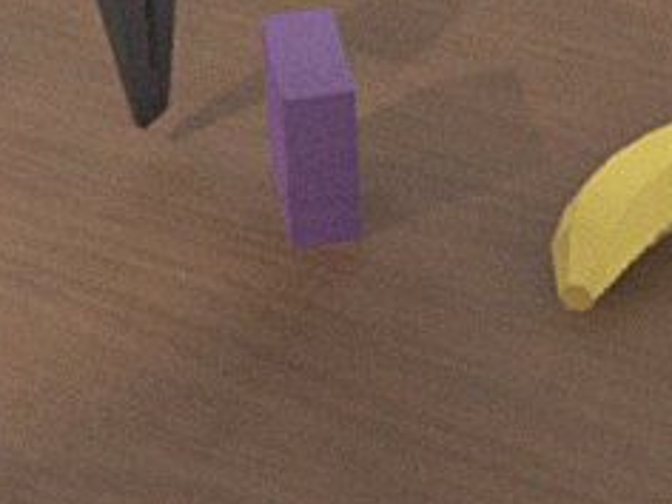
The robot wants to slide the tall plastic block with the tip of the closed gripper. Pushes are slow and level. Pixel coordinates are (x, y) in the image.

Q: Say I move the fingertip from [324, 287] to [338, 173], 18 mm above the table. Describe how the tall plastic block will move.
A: It slides, and turns counterclockwise by about 35° (seen from above).
